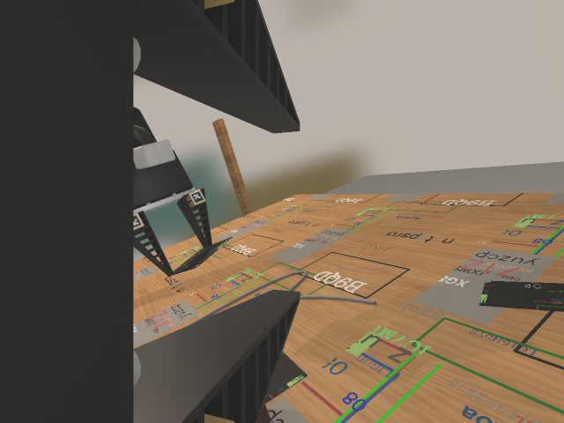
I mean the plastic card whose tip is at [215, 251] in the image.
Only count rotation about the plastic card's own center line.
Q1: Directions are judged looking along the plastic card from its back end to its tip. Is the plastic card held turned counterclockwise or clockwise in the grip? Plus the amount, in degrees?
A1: clockwise, 11°
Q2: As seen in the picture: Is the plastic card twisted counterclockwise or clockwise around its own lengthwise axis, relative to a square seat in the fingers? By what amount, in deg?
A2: counterclockwise, 11°
